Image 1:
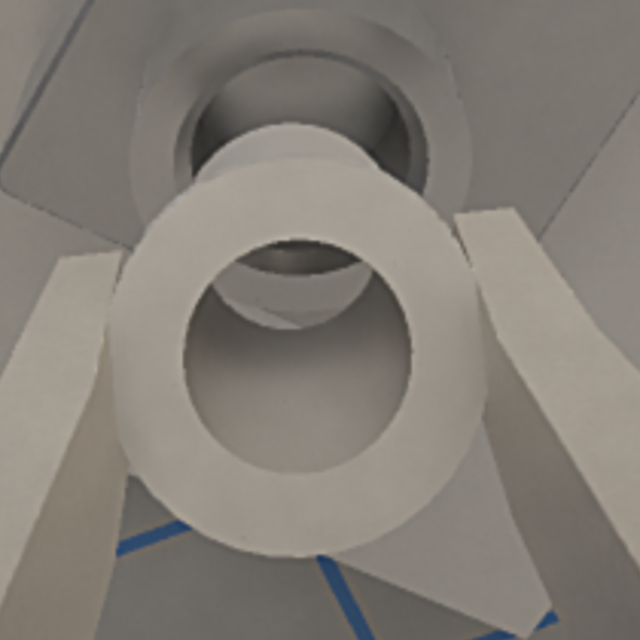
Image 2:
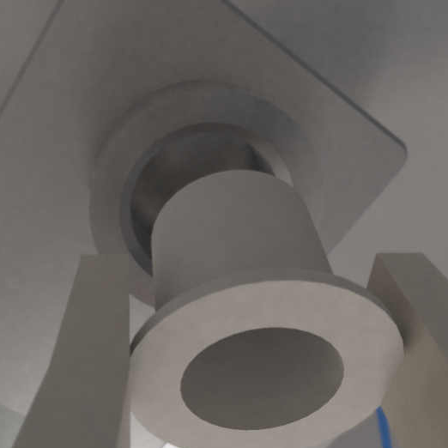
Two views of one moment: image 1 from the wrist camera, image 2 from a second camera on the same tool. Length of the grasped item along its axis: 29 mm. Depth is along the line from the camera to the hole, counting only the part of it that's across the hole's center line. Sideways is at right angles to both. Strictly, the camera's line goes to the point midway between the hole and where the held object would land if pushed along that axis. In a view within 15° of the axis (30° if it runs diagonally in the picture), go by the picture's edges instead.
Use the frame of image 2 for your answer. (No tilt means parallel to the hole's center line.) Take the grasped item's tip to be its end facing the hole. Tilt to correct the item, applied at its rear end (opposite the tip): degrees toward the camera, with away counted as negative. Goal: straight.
14°
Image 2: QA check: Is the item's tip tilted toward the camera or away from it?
The tip is tilted 14° toward the camera.
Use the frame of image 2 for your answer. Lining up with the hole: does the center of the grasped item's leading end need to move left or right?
Left
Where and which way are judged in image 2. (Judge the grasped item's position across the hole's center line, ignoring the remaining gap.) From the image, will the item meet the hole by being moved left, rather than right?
Yes
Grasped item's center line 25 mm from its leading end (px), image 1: [296, 336]
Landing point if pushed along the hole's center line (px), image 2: [216, 213]
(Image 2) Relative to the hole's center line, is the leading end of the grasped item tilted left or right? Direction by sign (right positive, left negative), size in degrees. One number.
10
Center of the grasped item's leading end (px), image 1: [290, 237]
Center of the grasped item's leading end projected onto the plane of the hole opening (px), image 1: [287, 166]
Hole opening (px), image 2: [207, 213]
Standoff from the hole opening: 0.0135 m
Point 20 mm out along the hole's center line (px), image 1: [307, 276]
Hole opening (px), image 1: [301, 165]
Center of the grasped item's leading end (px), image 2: [230, 239]
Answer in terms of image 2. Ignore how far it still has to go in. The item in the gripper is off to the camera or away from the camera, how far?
Away from the camera, 0.8 mm.
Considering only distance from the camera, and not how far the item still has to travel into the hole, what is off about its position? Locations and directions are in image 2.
It is too far from the camera
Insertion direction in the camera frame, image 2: [-0.05, -0.45, 0.89]
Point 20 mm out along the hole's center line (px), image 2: [227, 254]
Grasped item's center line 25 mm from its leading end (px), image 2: [256, 360]
